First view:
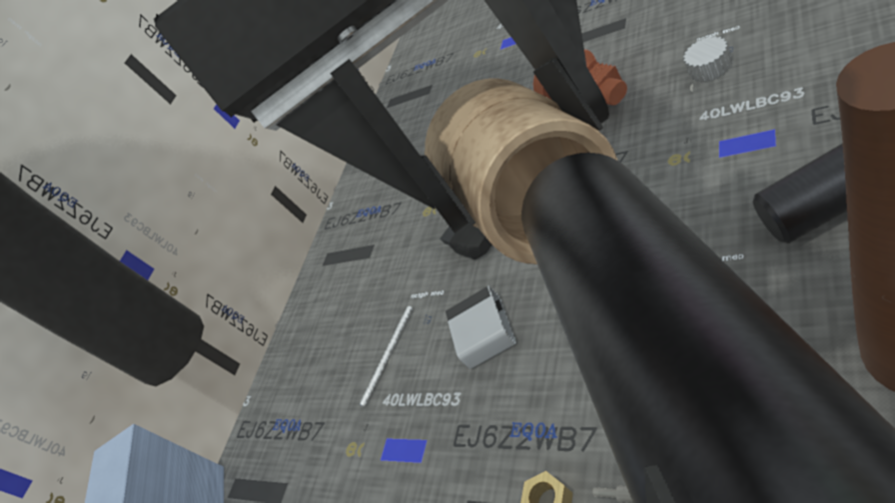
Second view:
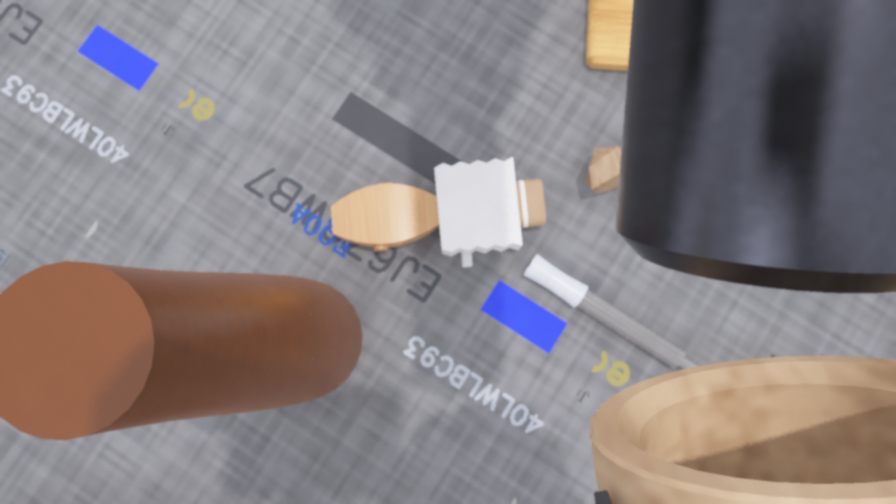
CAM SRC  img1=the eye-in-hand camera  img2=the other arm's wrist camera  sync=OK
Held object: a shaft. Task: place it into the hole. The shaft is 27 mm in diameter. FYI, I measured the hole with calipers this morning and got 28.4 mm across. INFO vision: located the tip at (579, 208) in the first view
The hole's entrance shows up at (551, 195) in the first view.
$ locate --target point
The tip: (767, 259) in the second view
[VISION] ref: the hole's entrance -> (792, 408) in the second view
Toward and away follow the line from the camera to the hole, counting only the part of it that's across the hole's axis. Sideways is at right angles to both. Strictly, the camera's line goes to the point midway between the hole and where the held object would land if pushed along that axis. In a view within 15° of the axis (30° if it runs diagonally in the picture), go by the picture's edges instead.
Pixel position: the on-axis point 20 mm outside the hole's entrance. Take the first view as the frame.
(590, 225)
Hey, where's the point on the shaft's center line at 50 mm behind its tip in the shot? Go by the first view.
(654, 320)
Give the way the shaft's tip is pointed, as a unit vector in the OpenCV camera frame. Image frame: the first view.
[-0.04, -0.41, 0.91]
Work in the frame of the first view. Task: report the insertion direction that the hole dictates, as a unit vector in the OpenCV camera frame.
[-0.28, -0.41, 0.87]
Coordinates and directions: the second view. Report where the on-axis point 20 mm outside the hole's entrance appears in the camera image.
(764, 197)
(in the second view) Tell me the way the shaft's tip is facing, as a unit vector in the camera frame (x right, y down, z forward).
[-0.03, 0.98, 0.20]
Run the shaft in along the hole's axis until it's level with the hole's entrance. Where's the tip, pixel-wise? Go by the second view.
(788, 415)
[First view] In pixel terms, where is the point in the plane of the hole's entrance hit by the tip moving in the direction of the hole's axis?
(552, 187)
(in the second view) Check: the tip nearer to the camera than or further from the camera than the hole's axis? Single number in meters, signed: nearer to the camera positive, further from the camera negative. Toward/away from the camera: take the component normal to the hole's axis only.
0.0019
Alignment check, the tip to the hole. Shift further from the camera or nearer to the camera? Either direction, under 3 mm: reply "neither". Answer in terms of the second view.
neither
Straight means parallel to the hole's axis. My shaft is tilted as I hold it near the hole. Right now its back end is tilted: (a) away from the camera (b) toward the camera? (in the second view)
b
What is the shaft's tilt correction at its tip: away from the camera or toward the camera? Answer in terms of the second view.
The tip needs 3° toward the camera.
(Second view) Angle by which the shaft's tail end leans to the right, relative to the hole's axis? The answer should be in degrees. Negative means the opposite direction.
13
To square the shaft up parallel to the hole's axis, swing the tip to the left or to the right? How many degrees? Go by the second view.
right, 13°
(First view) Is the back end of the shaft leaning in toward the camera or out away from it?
toward
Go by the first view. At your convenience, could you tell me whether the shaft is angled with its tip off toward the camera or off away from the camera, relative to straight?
Away
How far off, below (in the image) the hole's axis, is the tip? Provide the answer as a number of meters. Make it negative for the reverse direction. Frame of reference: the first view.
-0.0016
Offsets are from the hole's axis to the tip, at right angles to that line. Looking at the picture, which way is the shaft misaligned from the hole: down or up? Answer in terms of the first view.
Up
